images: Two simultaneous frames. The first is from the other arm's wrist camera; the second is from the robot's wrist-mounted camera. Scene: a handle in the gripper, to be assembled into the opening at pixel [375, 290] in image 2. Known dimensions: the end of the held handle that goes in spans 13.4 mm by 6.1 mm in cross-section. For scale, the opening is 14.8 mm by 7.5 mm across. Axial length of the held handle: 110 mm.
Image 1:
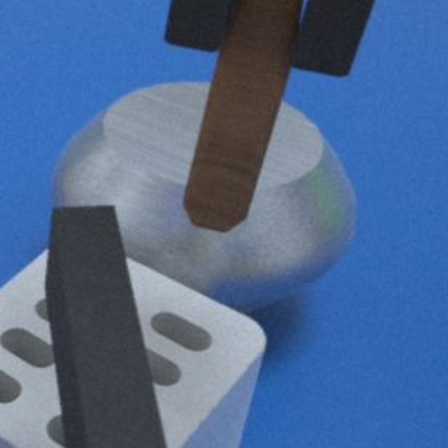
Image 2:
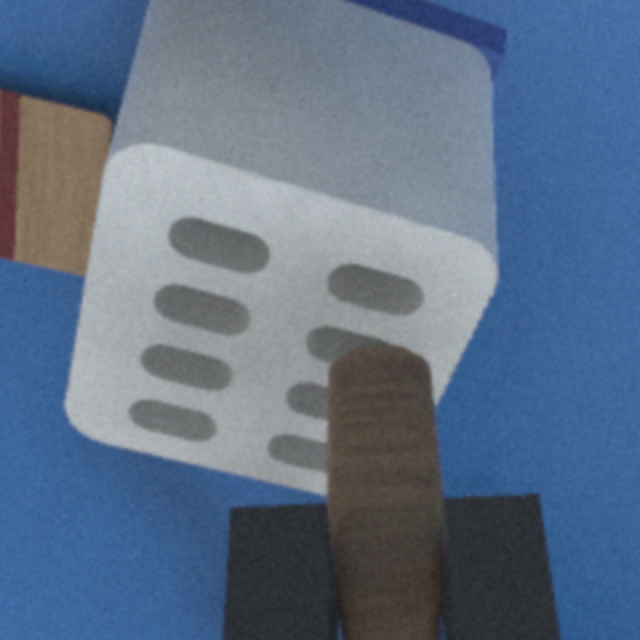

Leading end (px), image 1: [210, 225]
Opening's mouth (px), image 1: [180, 331]
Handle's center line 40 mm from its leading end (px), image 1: [260, 39]
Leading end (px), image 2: [378, 357]
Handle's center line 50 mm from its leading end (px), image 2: [390, 622]
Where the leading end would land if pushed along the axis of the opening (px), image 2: [384, 240]
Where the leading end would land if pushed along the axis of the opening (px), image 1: [196, 305]

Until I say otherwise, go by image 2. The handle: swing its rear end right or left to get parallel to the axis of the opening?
Left

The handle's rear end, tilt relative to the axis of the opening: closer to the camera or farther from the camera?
Closer

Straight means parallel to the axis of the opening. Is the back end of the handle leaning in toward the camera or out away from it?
toward

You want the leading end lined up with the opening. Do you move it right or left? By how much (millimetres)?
Left, 0.9 mm

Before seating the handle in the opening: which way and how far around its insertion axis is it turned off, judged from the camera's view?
counterclockwise 19.9°

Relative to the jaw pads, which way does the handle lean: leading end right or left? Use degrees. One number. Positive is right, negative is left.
0.0

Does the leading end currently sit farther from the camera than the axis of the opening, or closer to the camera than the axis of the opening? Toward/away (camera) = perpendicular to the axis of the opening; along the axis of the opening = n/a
Closer

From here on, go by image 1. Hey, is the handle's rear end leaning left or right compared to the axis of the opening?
Right
